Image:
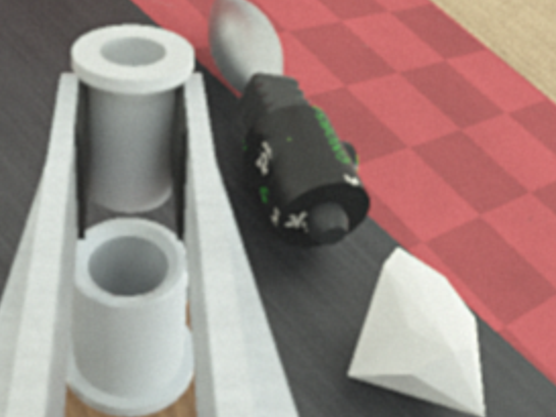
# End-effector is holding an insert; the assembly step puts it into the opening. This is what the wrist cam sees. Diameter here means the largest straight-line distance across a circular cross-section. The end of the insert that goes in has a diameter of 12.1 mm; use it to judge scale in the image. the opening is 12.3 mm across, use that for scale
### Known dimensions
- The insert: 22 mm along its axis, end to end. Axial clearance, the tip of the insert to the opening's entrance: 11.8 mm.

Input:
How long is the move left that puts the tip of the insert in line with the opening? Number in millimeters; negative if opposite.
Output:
0

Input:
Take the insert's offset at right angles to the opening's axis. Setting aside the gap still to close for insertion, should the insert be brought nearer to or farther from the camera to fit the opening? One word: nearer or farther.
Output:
nearer

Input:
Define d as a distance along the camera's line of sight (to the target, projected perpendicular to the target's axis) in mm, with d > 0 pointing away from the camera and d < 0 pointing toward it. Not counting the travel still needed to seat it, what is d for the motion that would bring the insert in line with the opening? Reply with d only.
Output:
-3

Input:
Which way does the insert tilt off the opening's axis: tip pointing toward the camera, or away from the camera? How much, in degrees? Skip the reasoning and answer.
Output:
8 deg toward

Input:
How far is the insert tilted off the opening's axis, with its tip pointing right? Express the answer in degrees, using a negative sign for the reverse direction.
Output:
-1

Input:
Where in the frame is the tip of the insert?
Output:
[129, 187]

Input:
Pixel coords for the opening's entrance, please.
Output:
[128, 258]

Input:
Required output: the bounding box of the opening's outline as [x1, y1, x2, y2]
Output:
[87, 229, 168, 290]

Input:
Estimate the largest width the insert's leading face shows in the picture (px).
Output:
83

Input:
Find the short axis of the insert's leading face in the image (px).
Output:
48

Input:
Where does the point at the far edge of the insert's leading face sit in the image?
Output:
[129, 164]

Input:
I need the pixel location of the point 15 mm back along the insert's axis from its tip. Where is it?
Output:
[131, 97]

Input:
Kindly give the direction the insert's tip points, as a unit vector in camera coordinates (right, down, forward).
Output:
[-0.02, 0.88, 0.48]

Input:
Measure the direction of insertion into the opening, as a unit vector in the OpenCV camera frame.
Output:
[0.00, 0.81, 0.59]

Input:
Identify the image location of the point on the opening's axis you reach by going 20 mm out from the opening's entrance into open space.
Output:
[128, 158]

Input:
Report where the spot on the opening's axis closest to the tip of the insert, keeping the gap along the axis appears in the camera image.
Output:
[128, 201]

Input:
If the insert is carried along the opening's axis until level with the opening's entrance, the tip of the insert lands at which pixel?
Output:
[129, 244]
